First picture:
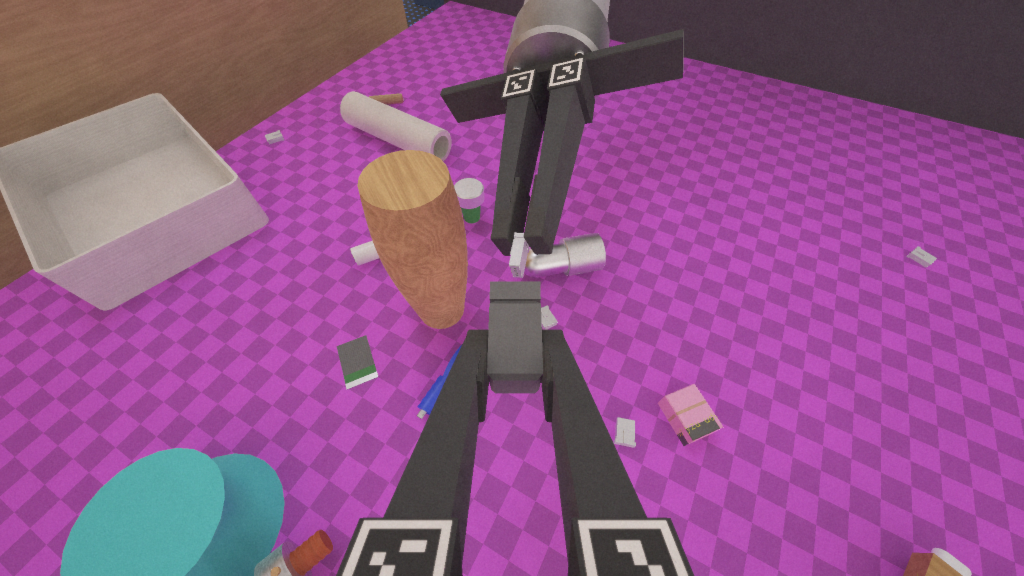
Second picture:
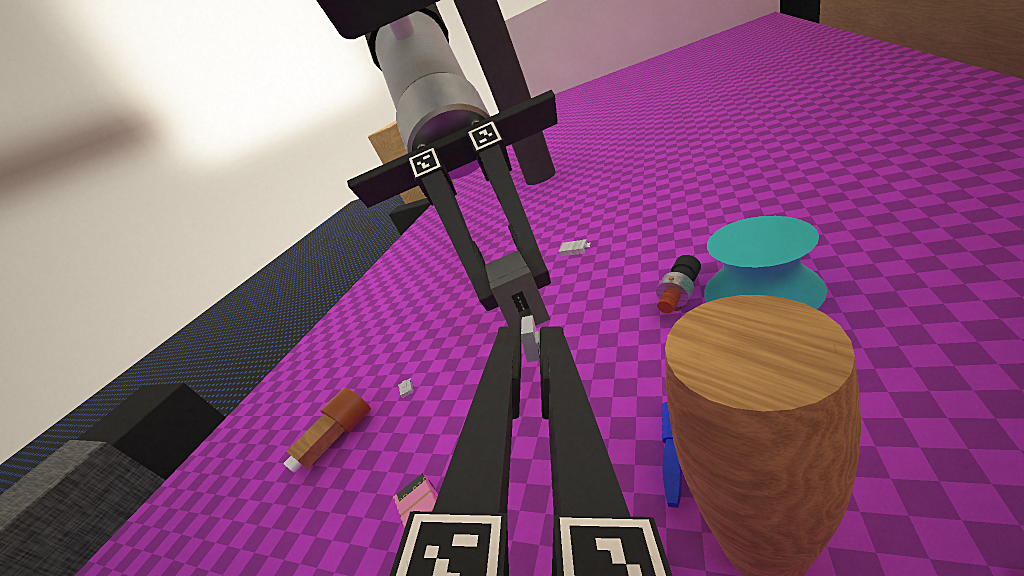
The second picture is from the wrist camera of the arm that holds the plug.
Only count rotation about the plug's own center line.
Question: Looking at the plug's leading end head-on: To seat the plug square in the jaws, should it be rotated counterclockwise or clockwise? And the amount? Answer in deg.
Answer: 13° counterclockwise
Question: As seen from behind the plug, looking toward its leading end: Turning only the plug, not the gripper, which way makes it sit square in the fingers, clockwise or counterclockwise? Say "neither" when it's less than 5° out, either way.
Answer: clockwise
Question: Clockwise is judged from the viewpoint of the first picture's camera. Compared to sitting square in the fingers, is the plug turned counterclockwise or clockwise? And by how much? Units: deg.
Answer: 13° clockwise
